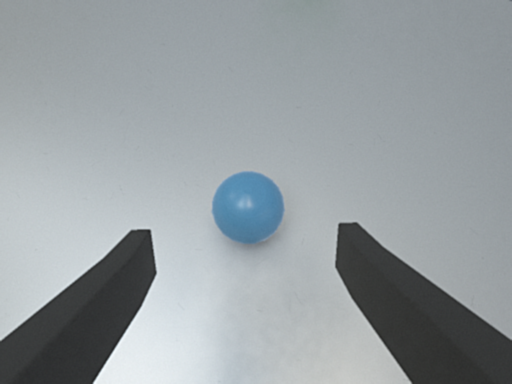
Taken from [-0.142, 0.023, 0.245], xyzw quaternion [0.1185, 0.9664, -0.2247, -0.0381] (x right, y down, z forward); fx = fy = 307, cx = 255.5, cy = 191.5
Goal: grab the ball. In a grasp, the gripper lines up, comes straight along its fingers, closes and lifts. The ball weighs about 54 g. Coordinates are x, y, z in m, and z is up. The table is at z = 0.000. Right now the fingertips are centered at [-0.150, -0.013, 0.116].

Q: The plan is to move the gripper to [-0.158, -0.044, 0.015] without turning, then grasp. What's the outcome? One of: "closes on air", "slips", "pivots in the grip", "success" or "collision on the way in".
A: slips
